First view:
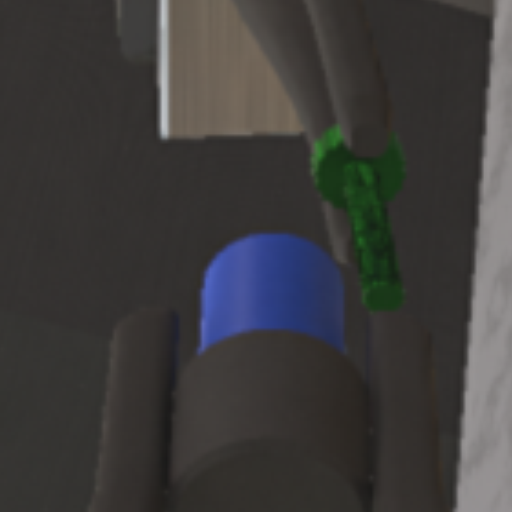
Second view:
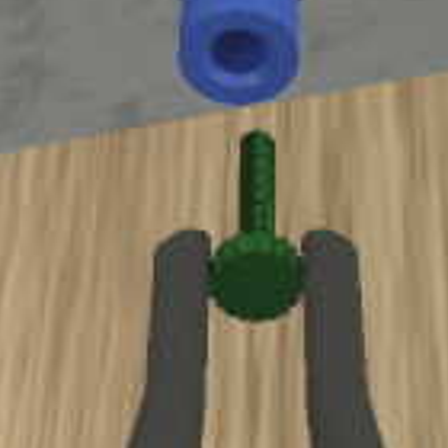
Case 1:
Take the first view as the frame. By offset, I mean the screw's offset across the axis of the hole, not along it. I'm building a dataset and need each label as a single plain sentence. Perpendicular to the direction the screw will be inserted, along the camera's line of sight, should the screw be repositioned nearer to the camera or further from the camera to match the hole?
It should be repositioned nearer to the camera.
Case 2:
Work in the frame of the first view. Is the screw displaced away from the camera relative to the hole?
Yes
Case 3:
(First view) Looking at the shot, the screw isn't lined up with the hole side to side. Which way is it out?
Right
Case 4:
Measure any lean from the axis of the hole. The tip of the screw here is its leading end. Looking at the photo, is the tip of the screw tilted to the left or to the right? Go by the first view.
To the right.
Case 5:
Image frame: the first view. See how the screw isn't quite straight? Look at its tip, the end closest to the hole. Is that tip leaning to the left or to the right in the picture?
Right
